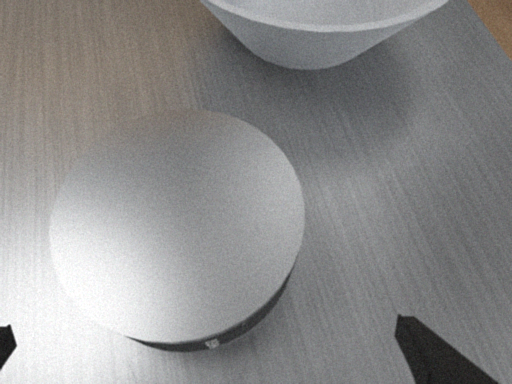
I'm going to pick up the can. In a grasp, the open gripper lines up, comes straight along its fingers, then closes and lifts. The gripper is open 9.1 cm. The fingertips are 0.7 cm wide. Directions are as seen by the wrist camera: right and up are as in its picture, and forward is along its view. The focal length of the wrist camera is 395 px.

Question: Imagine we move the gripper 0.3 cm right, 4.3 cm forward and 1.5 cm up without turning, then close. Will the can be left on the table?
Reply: Yes.

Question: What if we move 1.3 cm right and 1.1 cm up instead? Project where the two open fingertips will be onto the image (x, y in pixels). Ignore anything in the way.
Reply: (67, 287) and (447, 278)

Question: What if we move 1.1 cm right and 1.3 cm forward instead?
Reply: (85, 317) and (419, 309)
